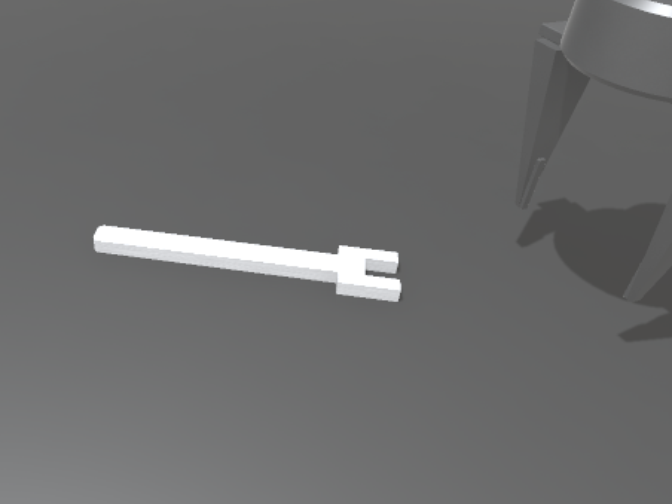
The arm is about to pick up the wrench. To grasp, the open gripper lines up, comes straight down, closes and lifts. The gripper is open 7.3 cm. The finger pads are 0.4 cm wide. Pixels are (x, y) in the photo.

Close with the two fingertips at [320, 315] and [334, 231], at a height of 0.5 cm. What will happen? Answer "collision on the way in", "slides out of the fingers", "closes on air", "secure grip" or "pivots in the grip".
secure grip
